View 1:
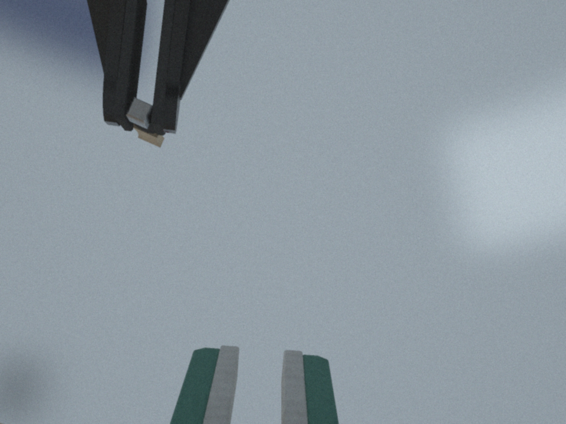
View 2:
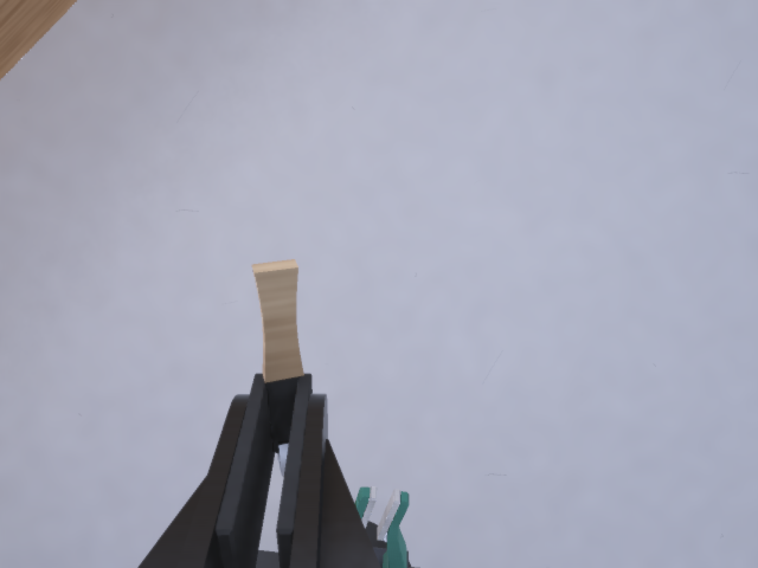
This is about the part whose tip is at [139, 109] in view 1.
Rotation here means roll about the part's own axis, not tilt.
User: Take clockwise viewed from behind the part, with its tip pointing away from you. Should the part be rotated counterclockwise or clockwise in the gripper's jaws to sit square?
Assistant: clockwise
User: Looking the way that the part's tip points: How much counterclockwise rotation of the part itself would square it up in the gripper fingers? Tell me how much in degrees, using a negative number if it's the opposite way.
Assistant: -17
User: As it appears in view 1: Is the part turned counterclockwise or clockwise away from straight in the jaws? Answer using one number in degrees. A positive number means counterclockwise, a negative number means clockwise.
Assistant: -17
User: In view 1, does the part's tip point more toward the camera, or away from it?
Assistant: toward
